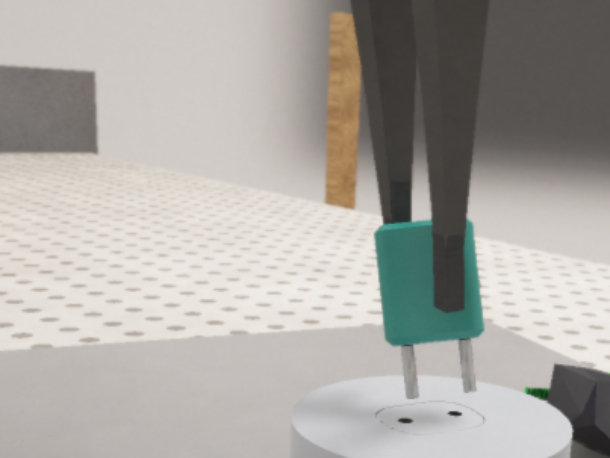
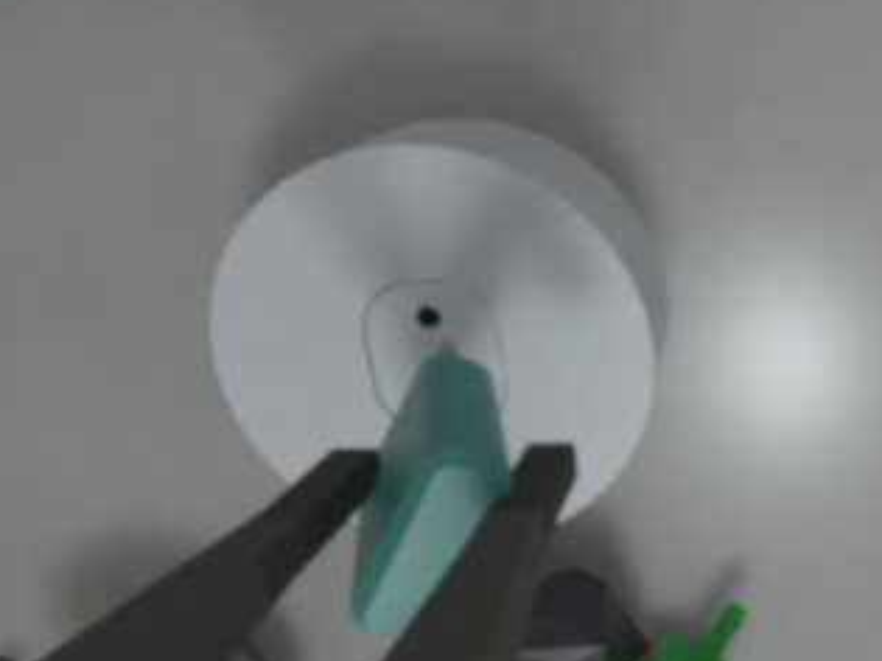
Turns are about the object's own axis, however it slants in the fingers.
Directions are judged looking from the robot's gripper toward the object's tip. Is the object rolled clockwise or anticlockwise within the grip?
clockwise
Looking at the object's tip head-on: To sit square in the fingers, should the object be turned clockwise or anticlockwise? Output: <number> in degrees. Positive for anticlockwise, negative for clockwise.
-31.7
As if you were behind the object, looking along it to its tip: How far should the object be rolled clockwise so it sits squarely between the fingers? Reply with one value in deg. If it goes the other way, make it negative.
-31.7
